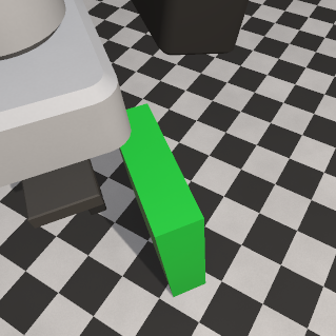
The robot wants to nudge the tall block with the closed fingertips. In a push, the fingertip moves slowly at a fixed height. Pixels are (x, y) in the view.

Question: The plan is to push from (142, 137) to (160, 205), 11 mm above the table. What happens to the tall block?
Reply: It slides along with almost no turn.
